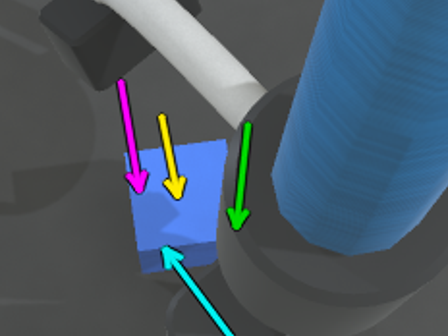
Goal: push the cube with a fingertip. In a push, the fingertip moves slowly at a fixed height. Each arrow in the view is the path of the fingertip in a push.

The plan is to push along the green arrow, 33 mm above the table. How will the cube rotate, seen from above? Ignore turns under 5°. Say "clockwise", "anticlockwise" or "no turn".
clockwise

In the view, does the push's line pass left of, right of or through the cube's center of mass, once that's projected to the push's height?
Right of it

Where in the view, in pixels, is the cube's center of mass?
(182, 209)

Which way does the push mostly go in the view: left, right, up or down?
down

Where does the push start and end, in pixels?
From (247, 124) to (236, 226)
